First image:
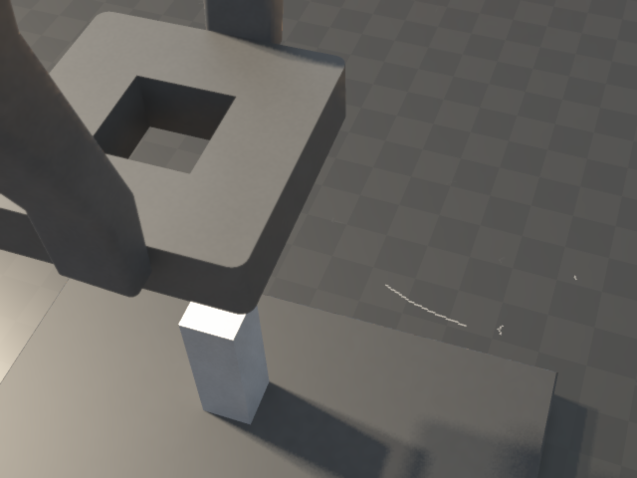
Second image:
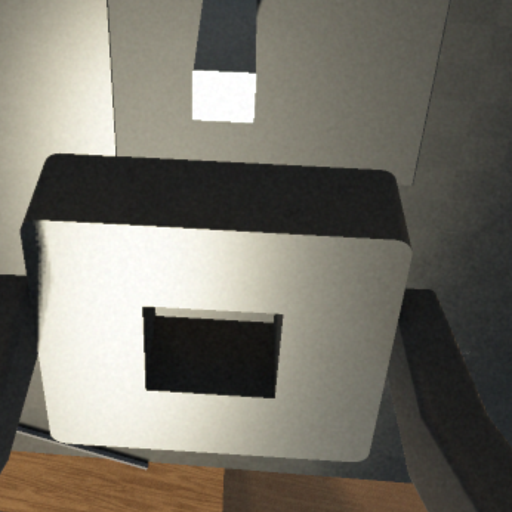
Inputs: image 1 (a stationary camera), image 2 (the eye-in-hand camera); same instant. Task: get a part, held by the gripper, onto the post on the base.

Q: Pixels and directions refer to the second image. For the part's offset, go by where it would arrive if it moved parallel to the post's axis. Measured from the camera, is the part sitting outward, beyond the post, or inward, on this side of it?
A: Outward
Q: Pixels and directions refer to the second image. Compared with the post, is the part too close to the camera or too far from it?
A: Too far
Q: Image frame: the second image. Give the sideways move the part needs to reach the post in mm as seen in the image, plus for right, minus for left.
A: -1 mm
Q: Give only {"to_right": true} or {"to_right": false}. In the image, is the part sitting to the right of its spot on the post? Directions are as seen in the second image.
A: {"to_right": true}
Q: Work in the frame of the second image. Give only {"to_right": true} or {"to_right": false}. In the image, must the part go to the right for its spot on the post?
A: {"to_right": false}
